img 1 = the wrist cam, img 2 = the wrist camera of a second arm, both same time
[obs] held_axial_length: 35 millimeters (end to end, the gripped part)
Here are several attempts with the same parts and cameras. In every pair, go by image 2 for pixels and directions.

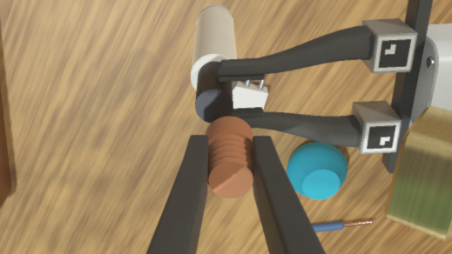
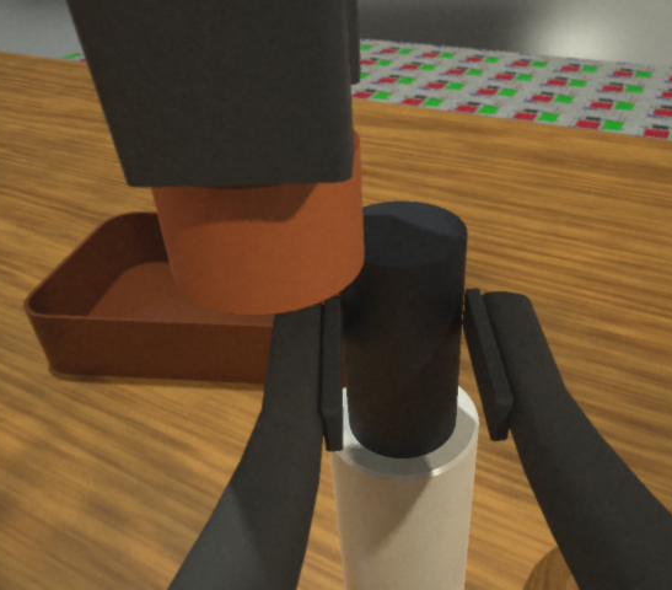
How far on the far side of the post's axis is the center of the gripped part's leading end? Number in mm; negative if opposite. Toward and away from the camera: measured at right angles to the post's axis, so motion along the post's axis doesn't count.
-5.4

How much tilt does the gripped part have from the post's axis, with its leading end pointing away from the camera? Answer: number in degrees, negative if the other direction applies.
0.1
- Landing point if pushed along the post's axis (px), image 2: [271, 262]

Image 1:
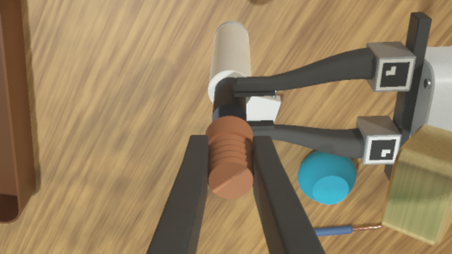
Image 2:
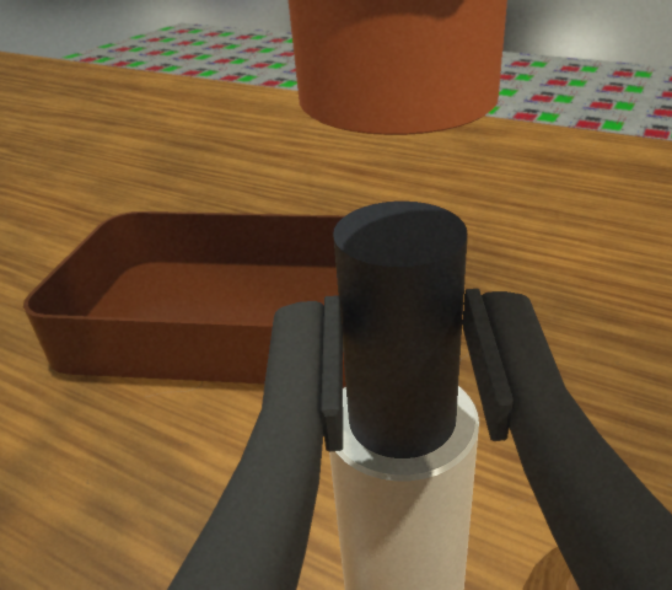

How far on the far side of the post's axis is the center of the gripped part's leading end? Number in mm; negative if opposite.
-0.1

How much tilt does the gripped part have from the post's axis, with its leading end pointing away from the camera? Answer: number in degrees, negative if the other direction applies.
2.0
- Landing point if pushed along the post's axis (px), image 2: [399, 231]
